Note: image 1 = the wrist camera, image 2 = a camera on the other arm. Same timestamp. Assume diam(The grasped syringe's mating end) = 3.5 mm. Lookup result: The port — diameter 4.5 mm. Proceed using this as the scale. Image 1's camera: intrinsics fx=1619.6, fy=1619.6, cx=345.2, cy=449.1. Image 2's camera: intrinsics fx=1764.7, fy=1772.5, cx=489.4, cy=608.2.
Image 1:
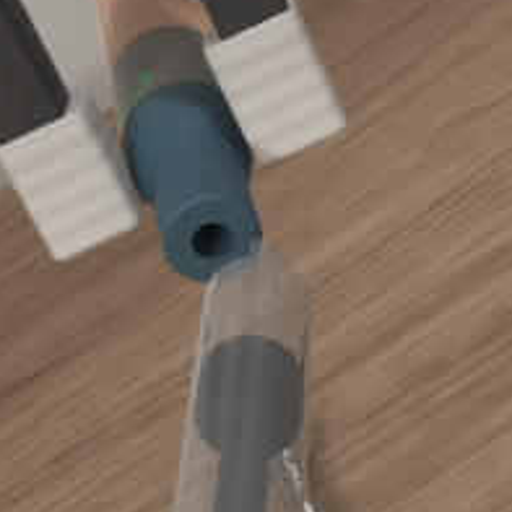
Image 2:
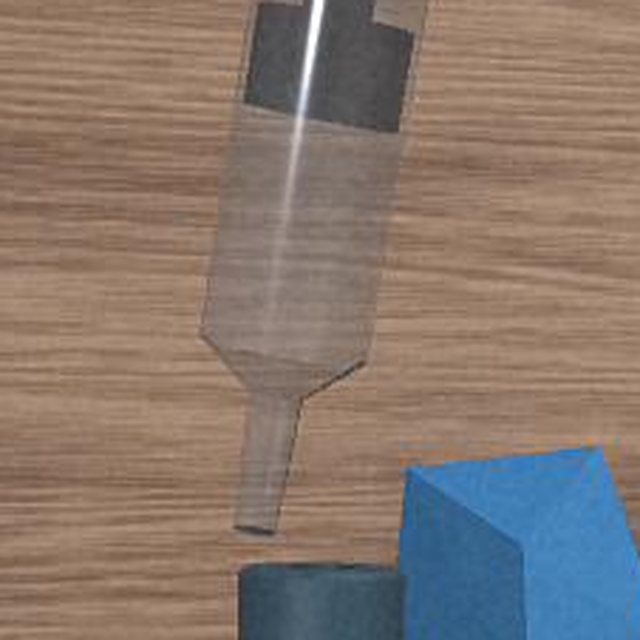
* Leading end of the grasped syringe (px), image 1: [263, 249]
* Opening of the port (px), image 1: [212, 241]
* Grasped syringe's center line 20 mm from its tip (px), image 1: [254, 345]
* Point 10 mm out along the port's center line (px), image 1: [225, 290]
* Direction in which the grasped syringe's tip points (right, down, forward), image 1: [0.00, -0.56, 0.83]
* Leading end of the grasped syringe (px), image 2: [254, 530]
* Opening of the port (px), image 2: [322, 567]
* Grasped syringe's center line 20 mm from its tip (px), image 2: [303, 224]
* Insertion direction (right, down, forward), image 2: [-0.03, 1.00, 0.09]
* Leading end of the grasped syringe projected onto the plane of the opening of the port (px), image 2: [253, 563]
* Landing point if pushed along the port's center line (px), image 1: [260, 239]
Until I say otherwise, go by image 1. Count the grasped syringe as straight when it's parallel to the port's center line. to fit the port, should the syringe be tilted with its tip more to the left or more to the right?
left
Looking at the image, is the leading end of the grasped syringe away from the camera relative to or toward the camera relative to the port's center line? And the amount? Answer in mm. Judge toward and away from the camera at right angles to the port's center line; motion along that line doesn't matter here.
1.3 mm away
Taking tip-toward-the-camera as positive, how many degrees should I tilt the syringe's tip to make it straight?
6 degrees
